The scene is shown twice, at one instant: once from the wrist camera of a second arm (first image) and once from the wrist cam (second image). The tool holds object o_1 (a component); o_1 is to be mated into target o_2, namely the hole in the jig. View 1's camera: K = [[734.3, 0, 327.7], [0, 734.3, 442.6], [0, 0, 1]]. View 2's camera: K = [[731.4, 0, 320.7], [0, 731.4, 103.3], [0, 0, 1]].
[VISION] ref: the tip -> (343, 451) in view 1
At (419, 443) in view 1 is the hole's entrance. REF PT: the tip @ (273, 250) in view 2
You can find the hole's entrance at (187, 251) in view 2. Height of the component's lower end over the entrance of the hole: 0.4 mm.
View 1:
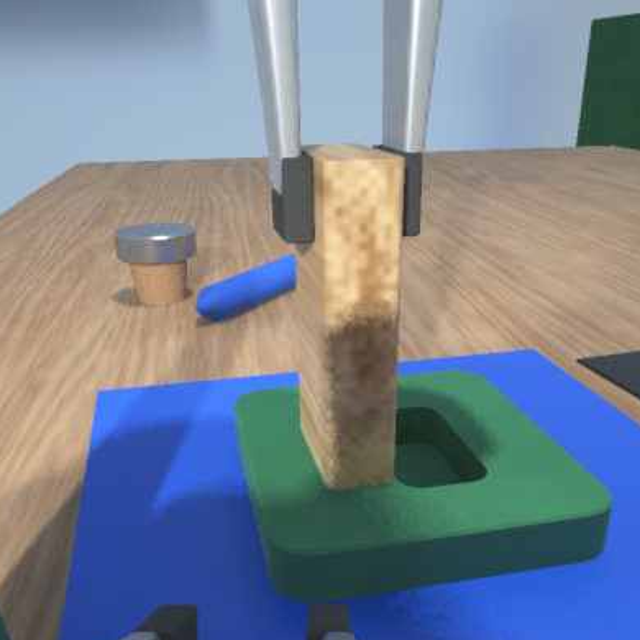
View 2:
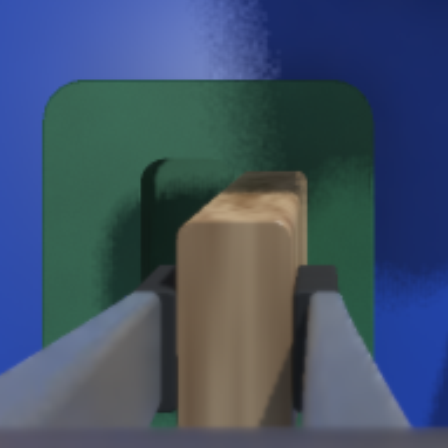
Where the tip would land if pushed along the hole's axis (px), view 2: (273, 250)
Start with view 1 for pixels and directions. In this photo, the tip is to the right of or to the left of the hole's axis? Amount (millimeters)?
Left, 20.8 mm
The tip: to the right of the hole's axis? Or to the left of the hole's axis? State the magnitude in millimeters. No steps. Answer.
Left, 20.8 mm
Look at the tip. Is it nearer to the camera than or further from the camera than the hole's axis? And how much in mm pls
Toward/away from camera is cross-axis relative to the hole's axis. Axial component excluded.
Nearer, 6.6 mm
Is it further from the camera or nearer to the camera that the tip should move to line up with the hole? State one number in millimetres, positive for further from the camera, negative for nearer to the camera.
6.6
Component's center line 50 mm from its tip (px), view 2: (252, 305)
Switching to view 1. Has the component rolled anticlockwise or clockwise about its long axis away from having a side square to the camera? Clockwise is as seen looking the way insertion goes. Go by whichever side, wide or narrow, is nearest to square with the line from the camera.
Anticlockwise
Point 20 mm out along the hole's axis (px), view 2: (172, 269)
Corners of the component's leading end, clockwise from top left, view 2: (238, 170), (307, 170), (307, 330), (238, 329)
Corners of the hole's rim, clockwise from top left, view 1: (355, 413), (432, 404), (495, 478), (403, 490)
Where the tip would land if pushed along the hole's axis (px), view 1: (343, 452)
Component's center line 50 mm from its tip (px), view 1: (343, 267)
